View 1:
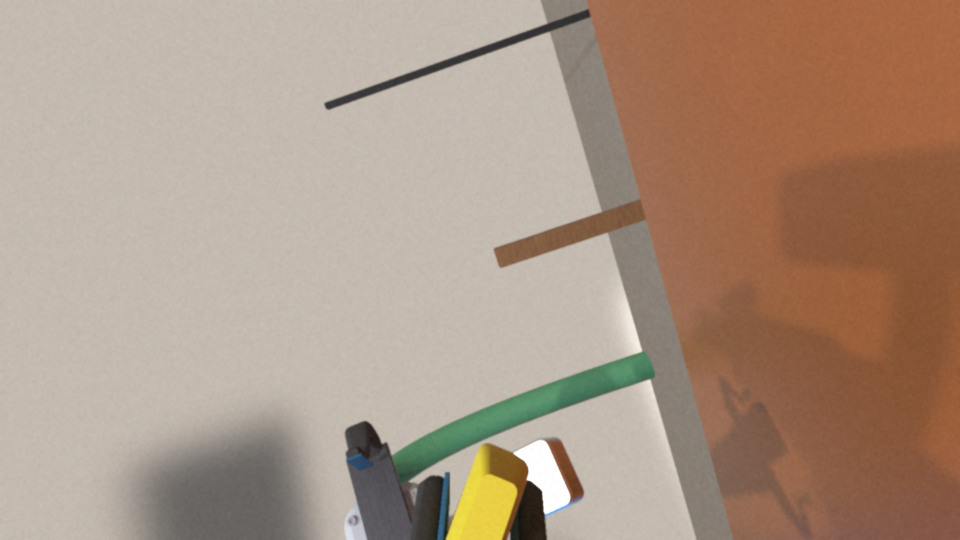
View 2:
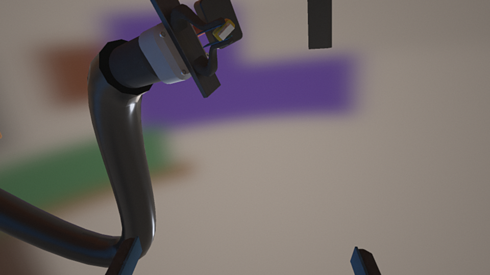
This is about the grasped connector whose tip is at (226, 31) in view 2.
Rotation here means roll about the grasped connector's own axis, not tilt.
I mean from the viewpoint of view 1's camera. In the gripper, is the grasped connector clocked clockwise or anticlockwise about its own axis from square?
clockwise

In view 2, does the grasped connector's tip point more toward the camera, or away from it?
toward

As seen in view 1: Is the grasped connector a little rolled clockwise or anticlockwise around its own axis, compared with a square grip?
clockwise
